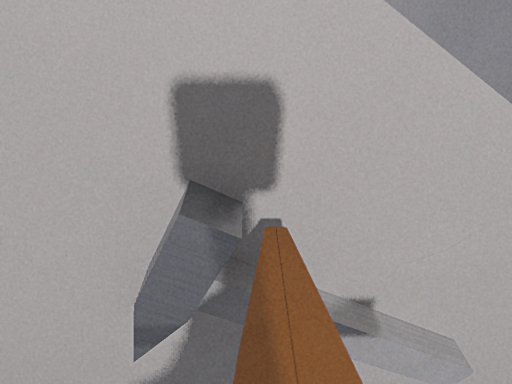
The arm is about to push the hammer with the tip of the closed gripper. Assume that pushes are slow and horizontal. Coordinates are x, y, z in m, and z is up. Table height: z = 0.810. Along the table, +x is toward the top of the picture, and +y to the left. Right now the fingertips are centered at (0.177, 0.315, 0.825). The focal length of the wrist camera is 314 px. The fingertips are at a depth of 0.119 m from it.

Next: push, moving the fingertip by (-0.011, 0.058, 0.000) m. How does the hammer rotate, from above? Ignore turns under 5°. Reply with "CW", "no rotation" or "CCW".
CCW

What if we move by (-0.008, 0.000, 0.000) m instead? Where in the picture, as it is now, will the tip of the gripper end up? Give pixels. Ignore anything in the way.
(274, 248)

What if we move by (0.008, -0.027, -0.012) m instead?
(342, 197)

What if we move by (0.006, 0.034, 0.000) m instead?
(184, 221)

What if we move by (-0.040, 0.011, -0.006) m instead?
(248, 293)

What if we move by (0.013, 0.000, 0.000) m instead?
(276, 203)
